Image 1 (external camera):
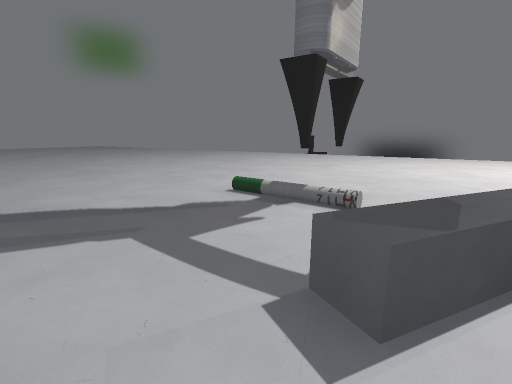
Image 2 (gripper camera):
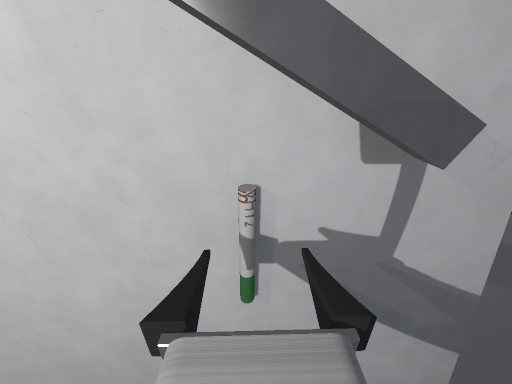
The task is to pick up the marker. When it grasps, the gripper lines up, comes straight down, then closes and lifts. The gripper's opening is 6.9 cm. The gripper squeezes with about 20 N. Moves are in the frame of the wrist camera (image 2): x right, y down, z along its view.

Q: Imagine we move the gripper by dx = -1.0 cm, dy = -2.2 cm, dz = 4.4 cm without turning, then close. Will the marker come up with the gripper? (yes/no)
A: yes
